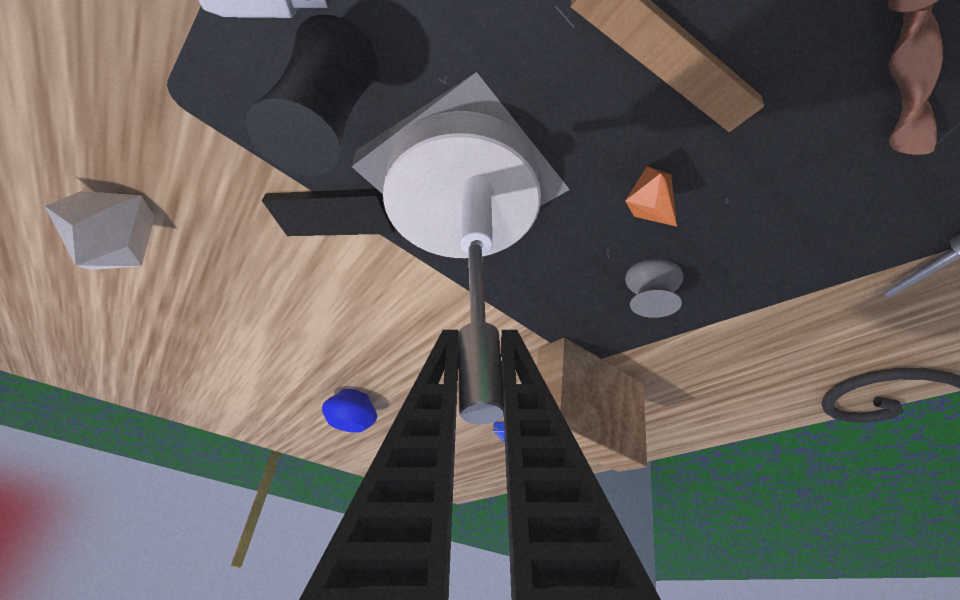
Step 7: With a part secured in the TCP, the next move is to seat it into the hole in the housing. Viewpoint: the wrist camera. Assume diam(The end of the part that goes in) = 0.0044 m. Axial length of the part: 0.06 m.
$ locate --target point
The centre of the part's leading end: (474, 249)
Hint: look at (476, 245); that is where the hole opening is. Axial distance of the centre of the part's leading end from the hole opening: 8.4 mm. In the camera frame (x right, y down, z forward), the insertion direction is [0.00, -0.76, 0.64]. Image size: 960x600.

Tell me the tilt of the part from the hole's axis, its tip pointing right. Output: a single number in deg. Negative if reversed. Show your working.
Tip at (474, 249)
50 mm back along its center line: (480, 381)
If it were straight, that would be at (474, 382)
The difference has a component of 6.3 px right
At about 3.79 px/mm, that's 6.3 / 3.79 = 1.7 mm
Its rear end leans asin(1.7 / 50) = 2° that way, so its tip points left
=> -2

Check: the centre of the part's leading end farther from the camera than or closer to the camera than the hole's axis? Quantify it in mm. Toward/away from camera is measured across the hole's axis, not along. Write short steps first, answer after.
Tip at (474, 249), hole at (476, 245)
Gap along the axis ≈ 8.4 mm
Pushed straight in, it lands at (475, 231)
Its miss has a component of 13.5 px closer to the camera
Scale that way ≈ 2.16 px/mm
Offset = 13.5 / 2.16 = 6.2 mm
=> closer, 6.2 mm
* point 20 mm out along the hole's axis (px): (476, 288)
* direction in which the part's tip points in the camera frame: [-0.04, -0.76, 0.65]
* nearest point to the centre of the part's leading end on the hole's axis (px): (476, 262)
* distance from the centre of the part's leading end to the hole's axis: 6.3 mm
